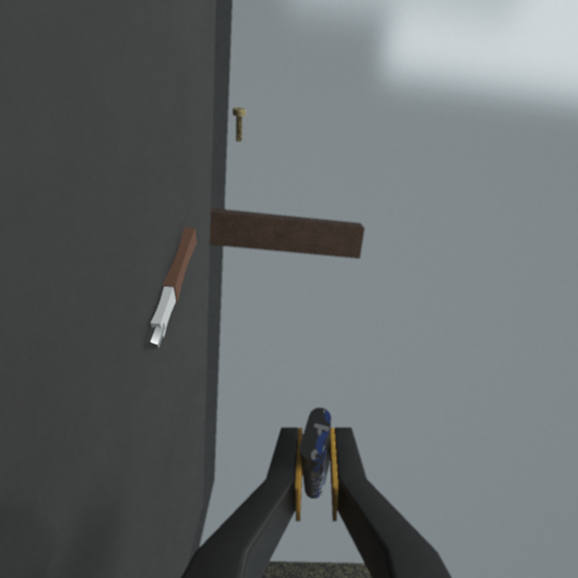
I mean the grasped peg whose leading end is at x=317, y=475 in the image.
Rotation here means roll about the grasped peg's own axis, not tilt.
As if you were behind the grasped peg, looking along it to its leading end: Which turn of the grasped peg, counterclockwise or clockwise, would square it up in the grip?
Counterclockwise
